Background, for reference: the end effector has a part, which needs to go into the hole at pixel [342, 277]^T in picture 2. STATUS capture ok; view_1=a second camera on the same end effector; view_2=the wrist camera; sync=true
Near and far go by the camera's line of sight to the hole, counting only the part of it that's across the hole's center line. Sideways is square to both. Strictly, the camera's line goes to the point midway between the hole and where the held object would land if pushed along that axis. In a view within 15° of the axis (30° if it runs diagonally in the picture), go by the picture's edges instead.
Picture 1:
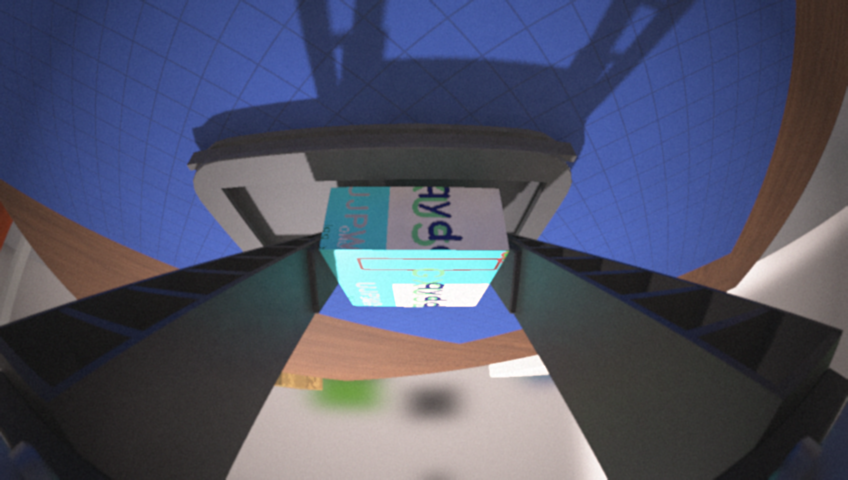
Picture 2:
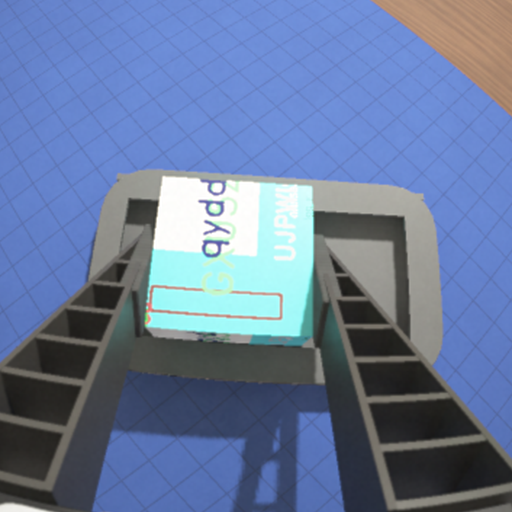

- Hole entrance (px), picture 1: (308, 227)
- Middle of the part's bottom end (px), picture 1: (414, 230)
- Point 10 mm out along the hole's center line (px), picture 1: (305, 249)
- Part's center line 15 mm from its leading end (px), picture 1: (414, 266)
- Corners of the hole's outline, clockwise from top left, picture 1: (220, 188), (368, 179), (381, 258), (273, 258)
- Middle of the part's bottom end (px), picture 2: (231, 272)
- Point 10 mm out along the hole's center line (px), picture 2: (347, 270)
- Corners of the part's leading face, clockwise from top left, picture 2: (169, 203), (302, 211), (301, 345), (154, 336)
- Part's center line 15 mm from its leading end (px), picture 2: (232, 259)
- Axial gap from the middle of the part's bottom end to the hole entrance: 2.6 mm
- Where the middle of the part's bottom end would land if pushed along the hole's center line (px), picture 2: (231, 273)
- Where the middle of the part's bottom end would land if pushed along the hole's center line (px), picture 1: (414, 225)
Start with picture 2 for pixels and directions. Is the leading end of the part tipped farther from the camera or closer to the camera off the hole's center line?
Closer
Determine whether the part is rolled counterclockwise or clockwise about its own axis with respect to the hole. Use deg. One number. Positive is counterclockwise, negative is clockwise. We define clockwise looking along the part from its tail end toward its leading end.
+1
